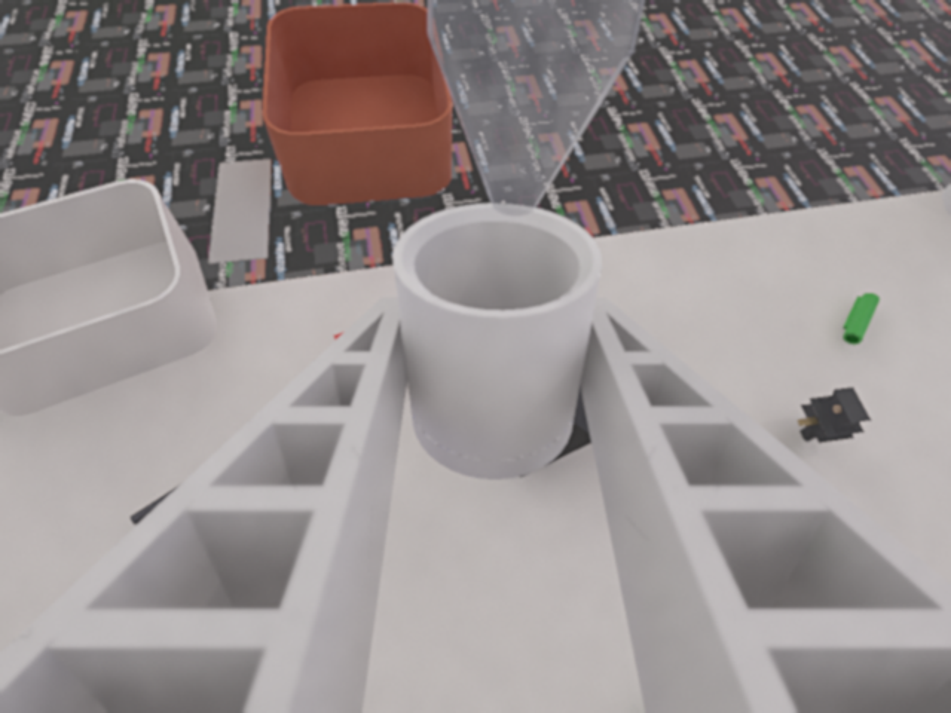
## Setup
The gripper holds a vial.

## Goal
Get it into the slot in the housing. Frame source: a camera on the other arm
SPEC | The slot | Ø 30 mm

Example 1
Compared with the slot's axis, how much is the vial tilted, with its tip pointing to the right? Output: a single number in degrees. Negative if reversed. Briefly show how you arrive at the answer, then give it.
Tip at (513, 205)
20 mm back along its center line: (526, 80)
If it were straight, that would be at (519, 80)
The difference has a component of 6.3 px to the right
At about 6.84 px/mm, that's 6.3 / 6.84 = 0.9 mm
Its back end leans asin(0.9 / 20) = 3° that way, so its tip points to the left
Answer: -3

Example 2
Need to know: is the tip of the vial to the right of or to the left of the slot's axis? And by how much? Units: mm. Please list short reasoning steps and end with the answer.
Tip at (513, 205), slot at (497, 252)
Gap along the axis ≈ 8.2 mm
Pushed straight in, it lands at (511, 247)
Its miss has a component of 13.8 px to the right
Scale that way ≈ 5.56 px/mm
Offset = 13.8 / 5.56 = 2.5 mm
Answer: Right, 2.5 mm

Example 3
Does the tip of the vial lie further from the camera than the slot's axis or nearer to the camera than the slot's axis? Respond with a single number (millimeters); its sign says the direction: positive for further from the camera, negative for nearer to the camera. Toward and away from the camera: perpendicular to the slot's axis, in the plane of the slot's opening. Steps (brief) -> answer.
Tip at (513, 205), slot at (497, 252)
Gap along the axis ≈ 8.2 mm
Pushed straight in, it lands at (511, 247)
Its miss has a component of 5.5 px further from the camera
Scale that way ≈ 2.96 px/mm
Offset = 5.5 / 2.96 = 1.9 mm
Answer: +1.9

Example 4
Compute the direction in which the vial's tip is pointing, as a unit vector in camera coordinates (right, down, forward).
[-0.05, 0.74, 0.67]
